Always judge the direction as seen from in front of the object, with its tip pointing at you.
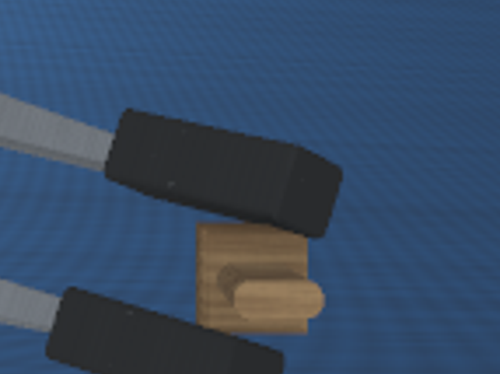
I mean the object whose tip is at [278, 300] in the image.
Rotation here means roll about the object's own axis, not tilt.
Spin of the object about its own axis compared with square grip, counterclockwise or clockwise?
counterclockwise

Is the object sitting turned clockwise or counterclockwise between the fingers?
counterclockwise
